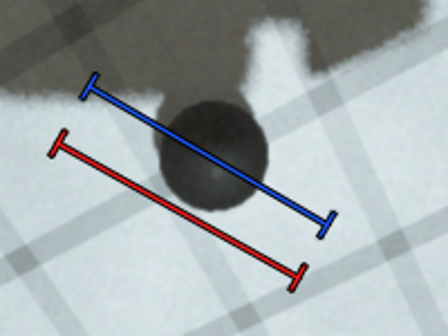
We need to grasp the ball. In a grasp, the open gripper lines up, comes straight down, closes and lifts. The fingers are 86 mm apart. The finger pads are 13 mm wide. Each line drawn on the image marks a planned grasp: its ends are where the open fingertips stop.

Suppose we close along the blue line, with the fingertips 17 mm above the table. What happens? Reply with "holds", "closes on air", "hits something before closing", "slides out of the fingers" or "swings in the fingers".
holds
